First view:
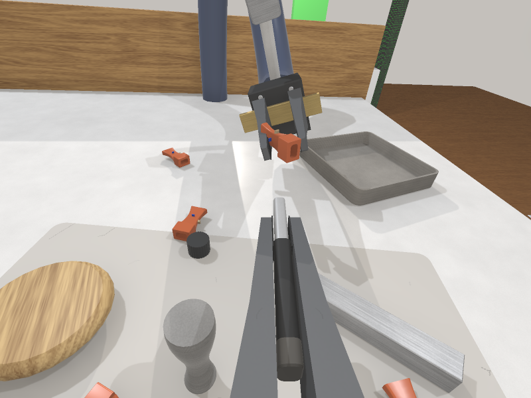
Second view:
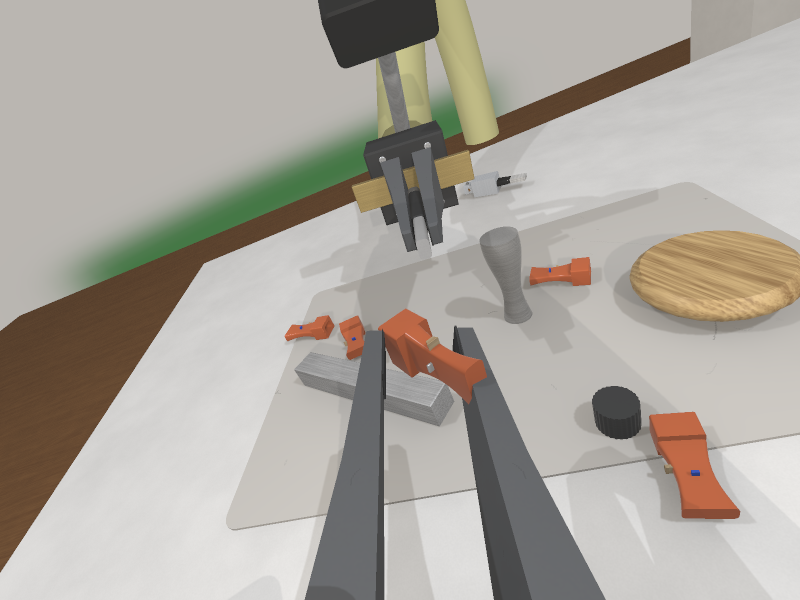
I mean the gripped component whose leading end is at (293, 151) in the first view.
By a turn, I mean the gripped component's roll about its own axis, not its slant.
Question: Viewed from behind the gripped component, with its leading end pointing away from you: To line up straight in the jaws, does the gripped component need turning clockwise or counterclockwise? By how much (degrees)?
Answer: 20° clockwise
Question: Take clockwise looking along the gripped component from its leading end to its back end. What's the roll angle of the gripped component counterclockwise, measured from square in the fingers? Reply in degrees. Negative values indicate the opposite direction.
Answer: -20
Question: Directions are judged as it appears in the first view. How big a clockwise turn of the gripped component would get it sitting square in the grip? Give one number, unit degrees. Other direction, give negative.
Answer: -20
